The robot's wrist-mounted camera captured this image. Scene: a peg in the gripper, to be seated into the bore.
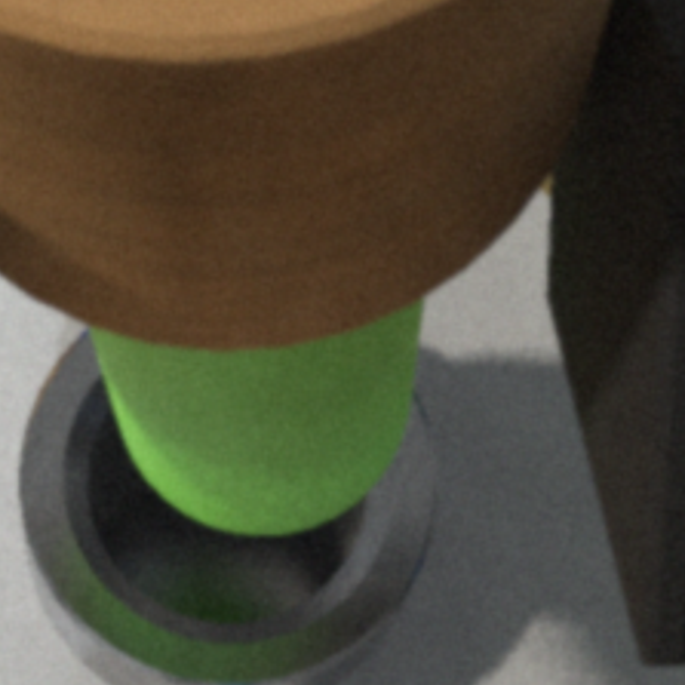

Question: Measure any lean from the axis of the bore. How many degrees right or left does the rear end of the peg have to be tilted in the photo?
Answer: 4° right.
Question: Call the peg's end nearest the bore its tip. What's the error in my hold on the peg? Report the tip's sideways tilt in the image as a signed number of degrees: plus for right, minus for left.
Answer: 4°
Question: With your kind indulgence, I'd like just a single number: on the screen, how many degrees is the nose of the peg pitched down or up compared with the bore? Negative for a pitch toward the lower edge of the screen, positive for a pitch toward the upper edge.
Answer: +2°
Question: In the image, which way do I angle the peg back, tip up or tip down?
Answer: Tip down
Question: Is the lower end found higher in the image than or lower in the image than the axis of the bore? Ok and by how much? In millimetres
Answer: higher, 3.1 mm
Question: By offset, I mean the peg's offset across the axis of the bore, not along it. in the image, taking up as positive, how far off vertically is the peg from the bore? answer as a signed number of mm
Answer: +3.1 mm
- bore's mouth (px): (229, 475)
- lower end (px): (263, 387)
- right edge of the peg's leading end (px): (410, 385)
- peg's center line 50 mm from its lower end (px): (240, 127)
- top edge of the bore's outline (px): (228, 338)
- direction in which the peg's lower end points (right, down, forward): [0.04, 0.37, 0.93]
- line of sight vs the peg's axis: 14°
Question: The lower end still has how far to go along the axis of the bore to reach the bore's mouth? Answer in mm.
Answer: Can't tell exactly when looking along the axis: roughly 6 to 24 mm. A look from the side would settle it.
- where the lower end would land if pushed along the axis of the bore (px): (254, 429)
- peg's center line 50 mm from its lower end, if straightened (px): (320, 94)
